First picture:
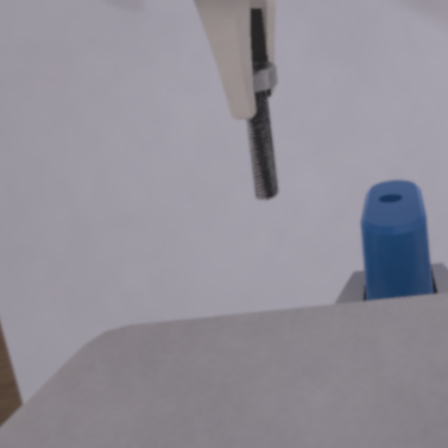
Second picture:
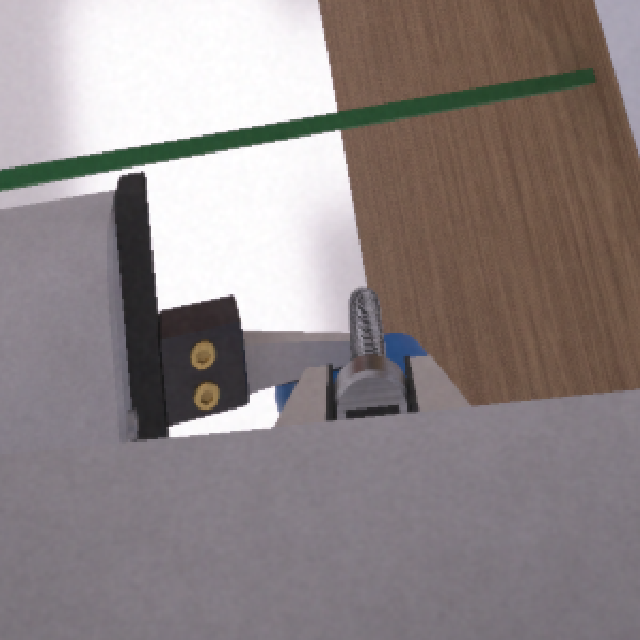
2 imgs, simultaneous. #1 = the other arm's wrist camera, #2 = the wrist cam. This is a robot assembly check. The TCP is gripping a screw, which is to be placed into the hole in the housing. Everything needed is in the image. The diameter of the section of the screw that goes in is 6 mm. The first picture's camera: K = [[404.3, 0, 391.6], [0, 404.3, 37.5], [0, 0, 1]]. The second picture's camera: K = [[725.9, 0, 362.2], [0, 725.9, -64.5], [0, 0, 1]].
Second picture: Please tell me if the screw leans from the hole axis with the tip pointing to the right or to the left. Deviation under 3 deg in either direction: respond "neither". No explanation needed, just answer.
Right
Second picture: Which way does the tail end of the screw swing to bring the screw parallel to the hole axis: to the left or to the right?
Right
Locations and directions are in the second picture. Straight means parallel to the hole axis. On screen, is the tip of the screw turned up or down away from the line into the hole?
up
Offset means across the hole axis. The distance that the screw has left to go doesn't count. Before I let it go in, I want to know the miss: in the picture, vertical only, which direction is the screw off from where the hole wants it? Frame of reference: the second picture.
Up
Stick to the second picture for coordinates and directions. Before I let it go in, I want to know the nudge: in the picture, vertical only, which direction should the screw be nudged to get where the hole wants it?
Down
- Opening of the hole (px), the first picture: (390, 198)
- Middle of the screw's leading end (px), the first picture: (267, 194)
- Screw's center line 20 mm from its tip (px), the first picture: (258, 123)
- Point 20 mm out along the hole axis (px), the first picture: (384, 126)
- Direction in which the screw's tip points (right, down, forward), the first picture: [0.04, 0.98, 0.21]
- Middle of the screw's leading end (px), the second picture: (363, 302)
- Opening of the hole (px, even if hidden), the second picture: (400, 451)
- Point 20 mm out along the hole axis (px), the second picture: (439, 518)
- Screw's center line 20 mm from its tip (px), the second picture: (368, 357)
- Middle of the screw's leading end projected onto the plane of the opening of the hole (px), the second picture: (355, 290)
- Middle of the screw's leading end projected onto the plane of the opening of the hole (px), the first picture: (268, 217)
